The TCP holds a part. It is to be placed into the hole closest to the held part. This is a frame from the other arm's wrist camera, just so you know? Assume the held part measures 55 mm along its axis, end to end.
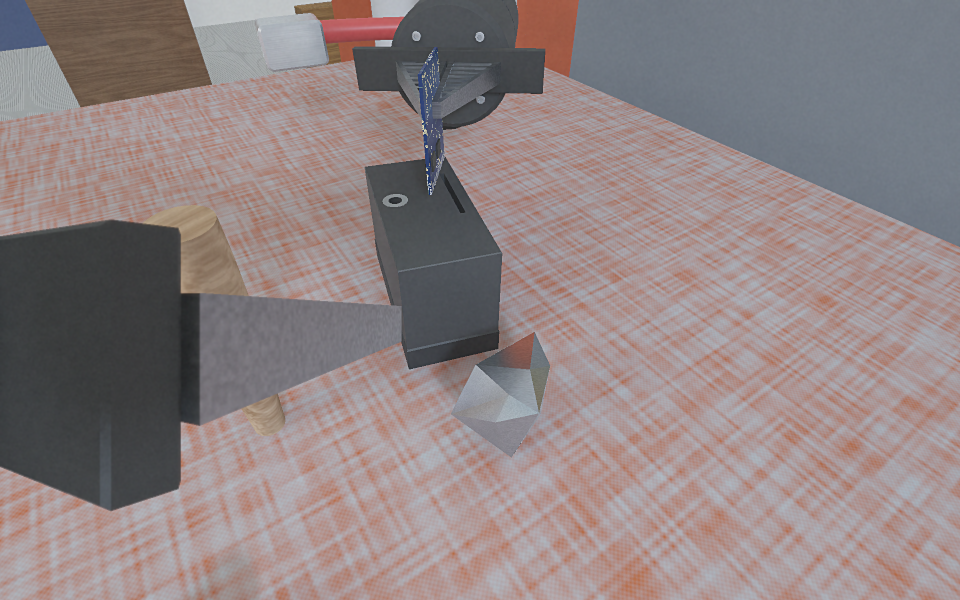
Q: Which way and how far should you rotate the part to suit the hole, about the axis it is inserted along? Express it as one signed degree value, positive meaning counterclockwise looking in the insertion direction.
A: +23°

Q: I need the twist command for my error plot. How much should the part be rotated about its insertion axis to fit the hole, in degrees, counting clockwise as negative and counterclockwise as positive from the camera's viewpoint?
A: 23°

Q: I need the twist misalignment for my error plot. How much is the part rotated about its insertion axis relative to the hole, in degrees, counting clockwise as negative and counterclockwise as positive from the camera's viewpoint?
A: -23°

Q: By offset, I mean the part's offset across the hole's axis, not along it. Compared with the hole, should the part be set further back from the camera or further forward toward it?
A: Further back

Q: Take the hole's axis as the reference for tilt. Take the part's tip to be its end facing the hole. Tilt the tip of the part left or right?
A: Left

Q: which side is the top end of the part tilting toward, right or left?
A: left

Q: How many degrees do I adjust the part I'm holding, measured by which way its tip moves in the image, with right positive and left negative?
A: -2°

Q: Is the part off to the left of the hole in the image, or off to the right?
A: It's off to the left.
